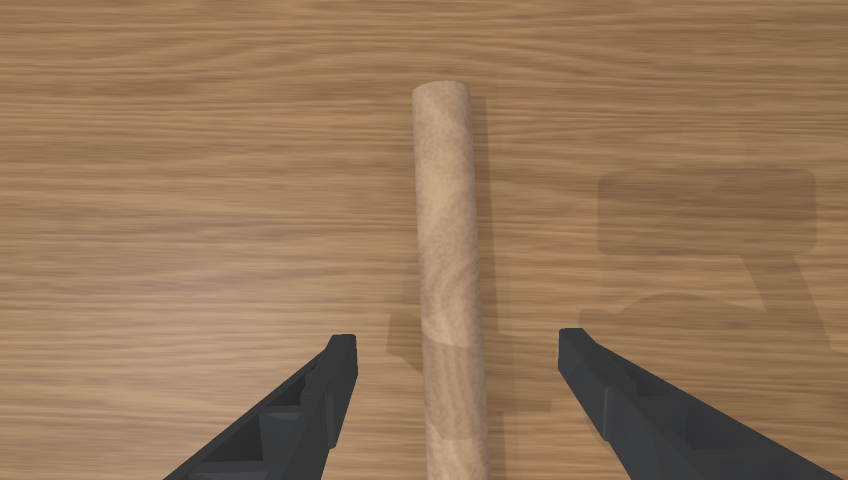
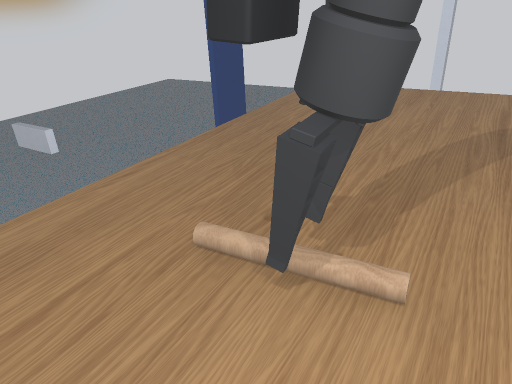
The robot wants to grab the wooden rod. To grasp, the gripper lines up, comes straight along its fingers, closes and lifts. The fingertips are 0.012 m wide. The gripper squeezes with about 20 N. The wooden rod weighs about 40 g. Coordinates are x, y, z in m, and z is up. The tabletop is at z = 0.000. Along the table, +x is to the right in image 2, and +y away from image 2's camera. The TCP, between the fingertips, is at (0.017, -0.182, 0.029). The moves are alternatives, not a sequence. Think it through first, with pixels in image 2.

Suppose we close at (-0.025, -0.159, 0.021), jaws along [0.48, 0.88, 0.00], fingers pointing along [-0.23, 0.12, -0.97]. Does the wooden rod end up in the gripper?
Open fingertips: (223, 254) and (261, 216)
Their height above the table: 0.021 m
Way in: clear.
The fingers overlap it by 0.003 m from their tips.
They meet a corner or a slope.
That's too steep for friction to hold.
Answer: No

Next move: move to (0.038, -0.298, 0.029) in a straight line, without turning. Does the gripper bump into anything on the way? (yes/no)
Path of the gripper's tip: (296, 239) to (359, 367)
Height above the table: 0.029 m to 0.029 m
Nothing is in the way.
Answer: no

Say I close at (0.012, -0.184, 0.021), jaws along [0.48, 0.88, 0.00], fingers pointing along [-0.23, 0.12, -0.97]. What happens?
Open fingertips: (272, 272) and (305, 229)
Their height above the table: 0.021 m
Way in: clear.
The fingers overlap it by 0.003 m from their tips.
They meet a corner or a slope.
That's too steep for friction to hold.
Answer: It slips out of the fingers as they lift.

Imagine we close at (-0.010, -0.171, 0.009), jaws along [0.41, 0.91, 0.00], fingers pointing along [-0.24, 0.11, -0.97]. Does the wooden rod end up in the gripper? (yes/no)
Open fingertips: (245, 276) and (276, 233)
Their height above the table: 0.009 m
Way in: clear.
The fingers overlap it by 0.015 m from their tips.
Width at the pads: 0.022 m
Once gripped, the pads press on it head-on.
Weight: about 40 g
Center of mass: (290, 257)
The pads can hold that.
Answer: yes

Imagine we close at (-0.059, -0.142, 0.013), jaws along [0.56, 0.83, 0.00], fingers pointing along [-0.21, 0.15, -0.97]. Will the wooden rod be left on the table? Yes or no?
Open fingertips: (182, 251) and (229, 217)
Their height above the table: 0.013 m
Way in: clear.
The fingers overlap it by 0.011 m from their tips.
Width at the pads: 0.022 m
Once gripped, the pads press on it about 15° from head-on.
Weight: about 40 g
Center of mass: (290, 257)
The pads can hold that.
Answer: No

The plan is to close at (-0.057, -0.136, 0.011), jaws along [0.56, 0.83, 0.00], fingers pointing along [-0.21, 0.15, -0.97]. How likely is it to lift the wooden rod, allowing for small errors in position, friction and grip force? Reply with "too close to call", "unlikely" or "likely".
Open fingertips: (185, 248) and (231, 215)
Their height above the table: 0.011 m
Way in: clear.
The fingers overlap it by 0.013 m from their tips.
Width at the pads: 0.022 m
Once gripped, the pads press on it about 5° from head-on.
Weight: about 40 g
Center of mass: (290, 257)
The pads can hold that.
Answer: likely
